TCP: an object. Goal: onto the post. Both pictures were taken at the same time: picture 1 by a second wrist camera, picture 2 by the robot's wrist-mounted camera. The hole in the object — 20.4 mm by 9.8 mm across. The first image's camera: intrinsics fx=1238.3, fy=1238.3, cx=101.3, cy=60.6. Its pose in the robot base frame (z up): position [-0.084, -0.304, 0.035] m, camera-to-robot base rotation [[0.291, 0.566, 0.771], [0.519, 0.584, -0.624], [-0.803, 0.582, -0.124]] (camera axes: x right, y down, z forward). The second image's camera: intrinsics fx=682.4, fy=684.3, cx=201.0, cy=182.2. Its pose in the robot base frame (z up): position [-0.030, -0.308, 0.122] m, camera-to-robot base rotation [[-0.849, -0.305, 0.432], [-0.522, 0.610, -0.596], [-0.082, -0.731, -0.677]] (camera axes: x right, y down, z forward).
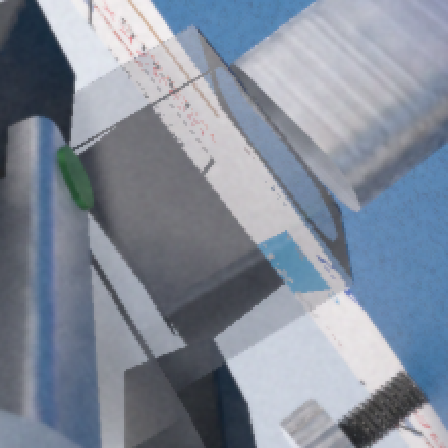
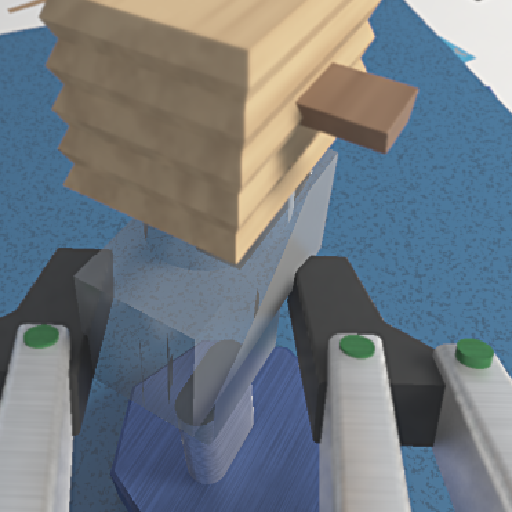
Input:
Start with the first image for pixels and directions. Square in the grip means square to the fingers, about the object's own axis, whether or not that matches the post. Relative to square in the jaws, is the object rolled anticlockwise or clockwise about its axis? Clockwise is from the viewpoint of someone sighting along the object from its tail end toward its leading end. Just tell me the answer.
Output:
clockwise
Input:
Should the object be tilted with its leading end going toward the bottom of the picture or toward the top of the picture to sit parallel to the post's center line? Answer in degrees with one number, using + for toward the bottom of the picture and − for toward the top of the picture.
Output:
-6.4
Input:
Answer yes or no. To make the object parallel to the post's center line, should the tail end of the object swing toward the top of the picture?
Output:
no
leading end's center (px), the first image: (273, 150)
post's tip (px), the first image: (291, 135)
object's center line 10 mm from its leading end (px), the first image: (178, 206)
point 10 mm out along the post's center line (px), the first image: (204, 201)
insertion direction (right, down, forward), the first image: [0.80, -0.58, 0.12]
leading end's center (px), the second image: (212, 374)
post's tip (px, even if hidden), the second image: (213, 380)
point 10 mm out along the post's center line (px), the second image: (209, 349)
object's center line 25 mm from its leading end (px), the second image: (216, 280)
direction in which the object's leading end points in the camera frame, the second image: [-0.02, 0.77, 0.64]
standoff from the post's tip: 2.2 mm
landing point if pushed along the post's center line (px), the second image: (212, 381)
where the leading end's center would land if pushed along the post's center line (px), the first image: (292, 136)
